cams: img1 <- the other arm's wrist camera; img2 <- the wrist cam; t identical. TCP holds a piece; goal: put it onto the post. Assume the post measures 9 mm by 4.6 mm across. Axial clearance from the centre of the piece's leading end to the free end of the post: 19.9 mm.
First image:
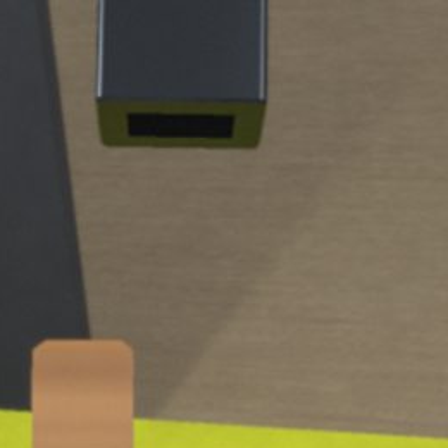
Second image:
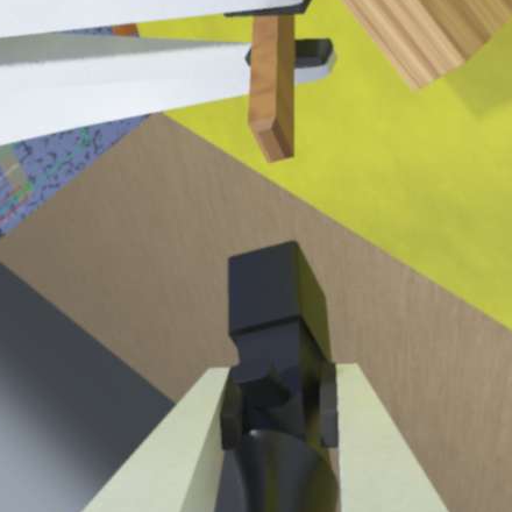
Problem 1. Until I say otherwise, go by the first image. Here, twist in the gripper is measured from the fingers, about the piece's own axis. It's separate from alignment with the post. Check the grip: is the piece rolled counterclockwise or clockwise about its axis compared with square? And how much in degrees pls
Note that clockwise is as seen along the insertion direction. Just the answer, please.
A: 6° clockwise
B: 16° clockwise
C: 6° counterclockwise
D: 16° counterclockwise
D
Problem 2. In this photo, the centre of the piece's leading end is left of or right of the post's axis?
right
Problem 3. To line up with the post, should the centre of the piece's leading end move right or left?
left
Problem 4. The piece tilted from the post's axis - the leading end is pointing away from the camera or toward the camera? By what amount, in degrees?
3° toward
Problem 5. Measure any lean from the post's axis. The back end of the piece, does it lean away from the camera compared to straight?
Yes
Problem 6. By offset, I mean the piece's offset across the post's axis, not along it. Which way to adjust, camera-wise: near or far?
Far.
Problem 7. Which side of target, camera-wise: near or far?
Near.
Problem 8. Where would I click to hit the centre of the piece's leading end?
(180, 125)
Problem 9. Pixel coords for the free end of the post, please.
(84, 342)
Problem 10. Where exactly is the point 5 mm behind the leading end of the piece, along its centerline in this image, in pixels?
(181, 74)
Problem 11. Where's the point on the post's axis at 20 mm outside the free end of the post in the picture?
(85, 131)
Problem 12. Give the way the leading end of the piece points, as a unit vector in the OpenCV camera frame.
[-0.02, 0.99, -0.15]
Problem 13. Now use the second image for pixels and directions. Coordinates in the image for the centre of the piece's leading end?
(278, 277)
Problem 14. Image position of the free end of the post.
(271, 145)
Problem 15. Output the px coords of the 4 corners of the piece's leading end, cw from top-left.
(225, 256), (296, 237), (327, 298), (262, 314)
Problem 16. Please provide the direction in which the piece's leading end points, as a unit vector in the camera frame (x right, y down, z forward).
[-0.06, -0.76, 0.65]
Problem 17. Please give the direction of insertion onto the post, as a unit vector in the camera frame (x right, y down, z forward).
[-0.01, -0.76, 0.65]
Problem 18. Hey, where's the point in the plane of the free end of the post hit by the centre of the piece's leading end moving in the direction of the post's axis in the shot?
(279, 185)
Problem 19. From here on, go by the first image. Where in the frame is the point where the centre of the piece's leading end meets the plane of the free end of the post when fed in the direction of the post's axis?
(180, 338)
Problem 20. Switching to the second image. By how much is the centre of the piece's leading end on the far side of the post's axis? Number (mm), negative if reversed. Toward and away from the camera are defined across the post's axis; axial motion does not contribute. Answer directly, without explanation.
8.9
